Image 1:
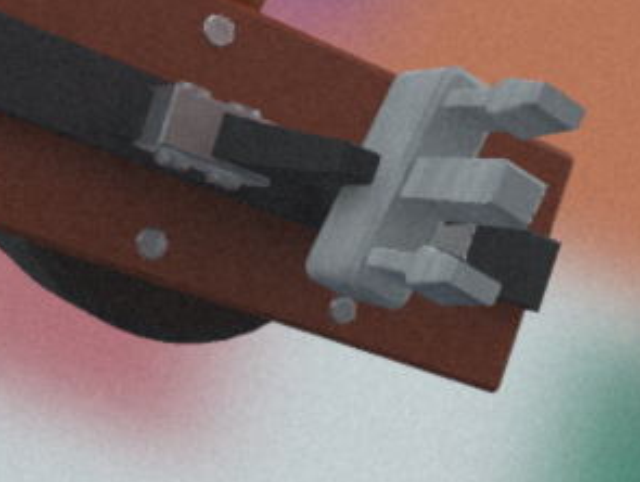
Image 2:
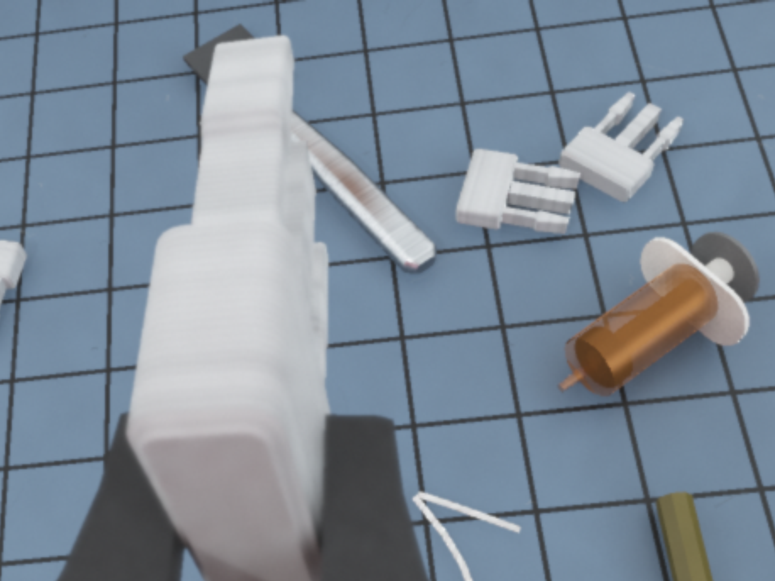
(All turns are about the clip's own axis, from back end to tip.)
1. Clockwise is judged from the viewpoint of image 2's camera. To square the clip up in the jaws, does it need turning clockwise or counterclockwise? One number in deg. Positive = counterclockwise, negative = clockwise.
-9
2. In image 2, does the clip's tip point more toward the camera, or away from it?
away
